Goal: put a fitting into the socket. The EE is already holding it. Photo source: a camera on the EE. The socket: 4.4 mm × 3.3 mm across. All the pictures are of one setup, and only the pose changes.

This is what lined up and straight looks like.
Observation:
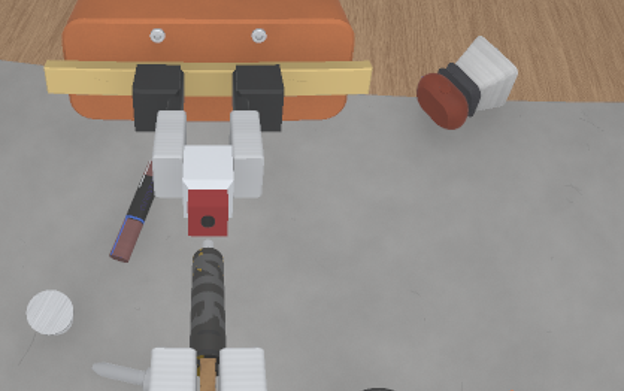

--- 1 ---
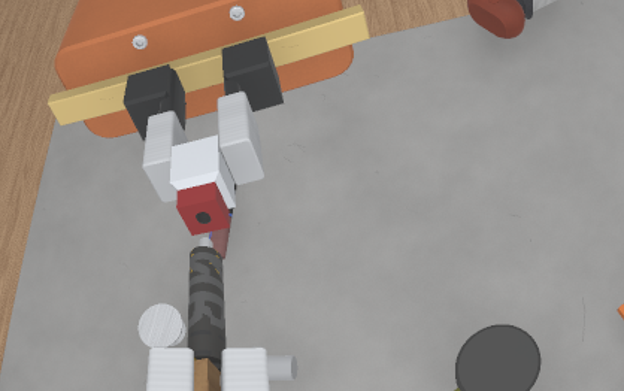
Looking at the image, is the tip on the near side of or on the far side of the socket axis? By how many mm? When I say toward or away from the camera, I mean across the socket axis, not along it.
far side, 1.5 mm

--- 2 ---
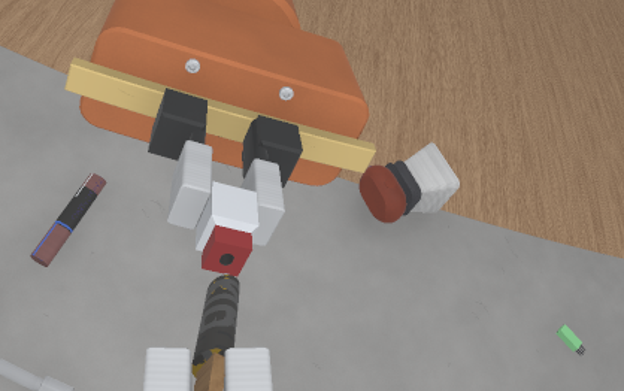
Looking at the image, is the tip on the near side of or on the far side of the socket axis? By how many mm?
far side, 1.6 mm

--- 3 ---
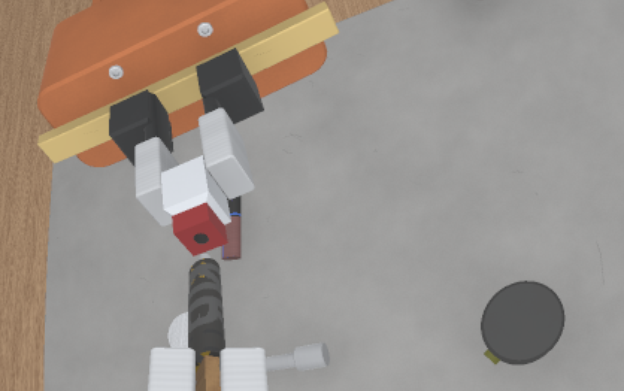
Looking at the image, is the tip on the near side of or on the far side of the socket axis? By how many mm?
0.0 mm

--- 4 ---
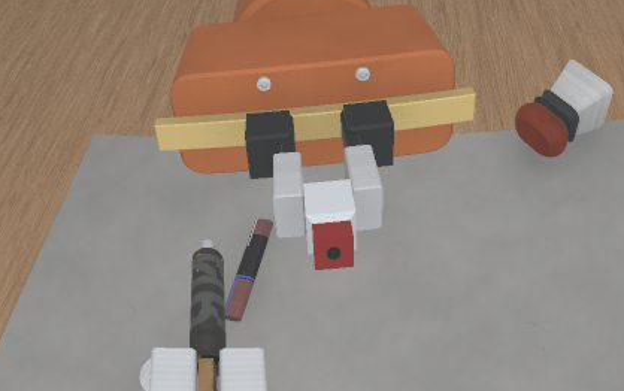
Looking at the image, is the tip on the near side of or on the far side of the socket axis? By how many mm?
near side, 7.6 mm

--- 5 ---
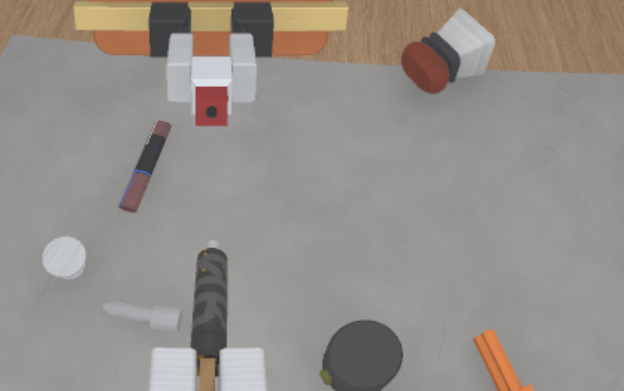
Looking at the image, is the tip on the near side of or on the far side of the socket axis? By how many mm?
far side, 1.6 mm

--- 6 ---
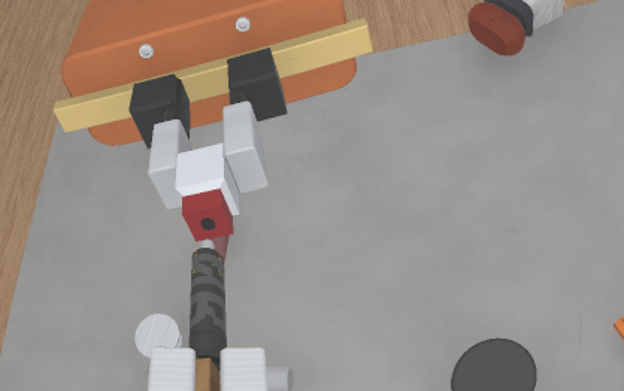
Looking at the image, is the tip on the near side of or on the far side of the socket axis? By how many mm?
0.0 mm

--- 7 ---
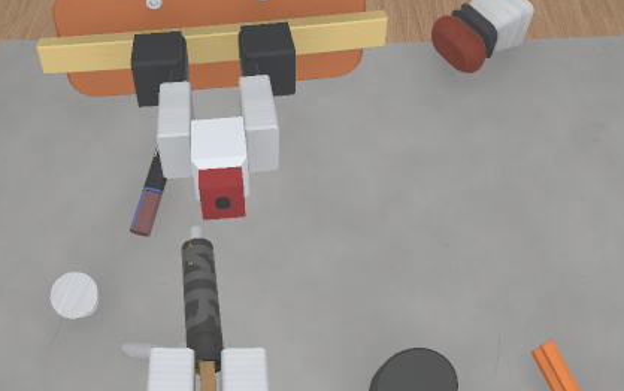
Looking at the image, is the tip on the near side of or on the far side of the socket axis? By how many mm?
far side, 6.6 mm
